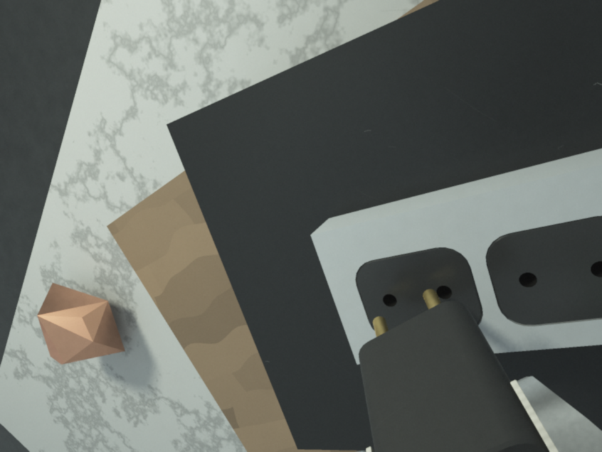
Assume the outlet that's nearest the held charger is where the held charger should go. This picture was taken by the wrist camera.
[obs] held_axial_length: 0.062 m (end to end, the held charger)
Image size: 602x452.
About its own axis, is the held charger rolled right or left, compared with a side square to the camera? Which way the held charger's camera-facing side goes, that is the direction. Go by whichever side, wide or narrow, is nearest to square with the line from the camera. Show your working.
Across its tip, its midline runs from (373, 323) to (434, 290)
Square to the camera, that would run from (370, 317) to (437, 296)
So it's rolled about 13° left
Answer: left
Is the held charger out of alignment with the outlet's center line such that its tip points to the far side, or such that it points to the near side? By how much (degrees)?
1° to the near side
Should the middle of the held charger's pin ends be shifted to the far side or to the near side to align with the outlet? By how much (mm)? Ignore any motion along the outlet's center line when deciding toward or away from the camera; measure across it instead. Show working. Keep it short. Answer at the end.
Tip at (403, 307), outlet at (416, 296)
Gap along the axis ≈ 6.7 mm
Pushed straight in, it lands at (407, 298)
Its miss has a component of 4.9 px to the far side
Scale that way ≈ 2.55 px/mm
Offset = 4.9 / 2.55 = 1.9 mm
Answer: 1.9 mm to the near side
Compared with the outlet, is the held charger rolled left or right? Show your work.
Across its tip, its midline runs from (373, 323) to (434, 290)
Matched to the outlet, that would run from (370, 318) to (437, 296)
So it's rolled about 13° left
Answer: left
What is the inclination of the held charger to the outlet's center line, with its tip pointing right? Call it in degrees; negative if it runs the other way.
-23
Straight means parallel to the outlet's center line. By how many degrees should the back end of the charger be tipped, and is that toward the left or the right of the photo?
23°, toward the left.
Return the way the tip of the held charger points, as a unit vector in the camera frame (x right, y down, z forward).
[0.00, -0.43, 0.90]
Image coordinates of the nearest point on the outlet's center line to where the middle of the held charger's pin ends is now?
(413, 305)
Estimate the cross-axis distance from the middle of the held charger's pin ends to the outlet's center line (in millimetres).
3.2
